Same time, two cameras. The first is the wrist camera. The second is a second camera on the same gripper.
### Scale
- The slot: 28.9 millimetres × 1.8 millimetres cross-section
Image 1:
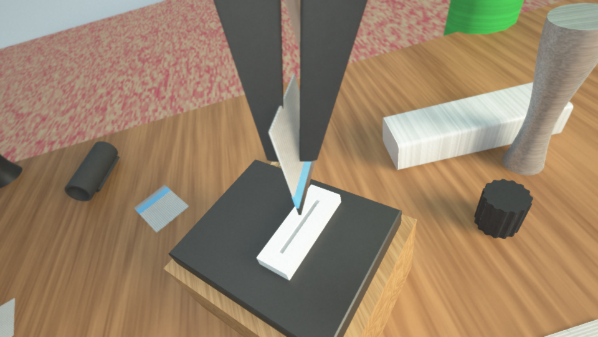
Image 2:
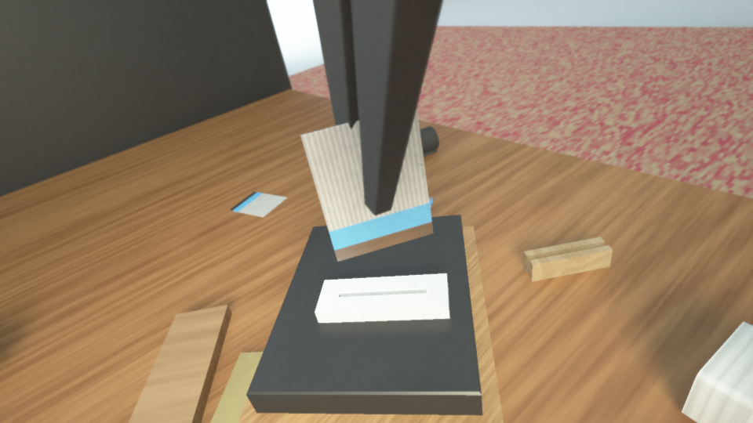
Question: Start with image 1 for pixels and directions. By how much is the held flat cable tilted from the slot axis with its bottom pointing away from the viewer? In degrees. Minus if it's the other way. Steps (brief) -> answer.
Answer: If it were straight, the held flat cable would be seen about 43° from end-on
It's seen about 43° from end-on
Its top leans 43 - 43 = 0°
Final answer: 0
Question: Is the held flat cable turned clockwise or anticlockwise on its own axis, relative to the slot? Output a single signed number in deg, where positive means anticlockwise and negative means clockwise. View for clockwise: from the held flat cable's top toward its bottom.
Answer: 20
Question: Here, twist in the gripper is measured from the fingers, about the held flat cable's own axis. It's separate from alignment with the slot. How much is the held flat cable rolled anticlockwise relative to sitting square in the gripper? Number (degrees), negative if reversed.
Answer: -14
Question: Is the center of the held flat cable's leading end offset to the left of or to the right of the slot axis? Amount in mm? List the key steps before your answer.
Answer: Bottom at [308, 184], slot at [300, 224]
Gap along the axis ≈ 22.6 mm
Pushed straight in, it lands at [317, 219]
Its miss has a component of 17.8 px to the right
Scale that way ≈ 2.4 px/mm
Offset = 17.8 / 2.4 = 7.4 mm
Final answer: Right, 7.4 mm
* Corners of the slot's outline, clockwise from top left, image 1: [316, 199], [319, 200], [282, 253], [278, 251]
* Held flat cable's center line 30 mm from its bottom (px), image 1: [288, 119]
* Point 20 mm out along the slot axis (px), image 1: [290, 194]
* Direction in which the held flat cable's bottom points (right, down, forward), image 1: [0.22, 0.68, 0.70]
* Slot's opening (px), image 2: [381, 292]
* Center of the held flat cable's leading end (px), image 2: [385, 246]
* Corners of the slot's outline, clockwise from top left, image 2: [339, 292], [426, 288], [426, 292], [338, 296]
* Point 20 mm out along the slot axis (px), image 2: [370, 243]
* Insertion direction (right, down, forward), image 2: [0.18, 0.82, 0.54]
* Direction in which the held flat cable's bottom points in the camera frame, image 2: [0.19, 0.83, 0.52]
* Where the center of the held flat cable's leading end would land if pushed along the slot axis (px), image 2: [397, 303]
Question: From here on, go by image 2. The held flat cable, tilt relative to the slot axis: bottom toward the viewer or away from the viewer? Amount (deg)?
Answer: Toward, 2°
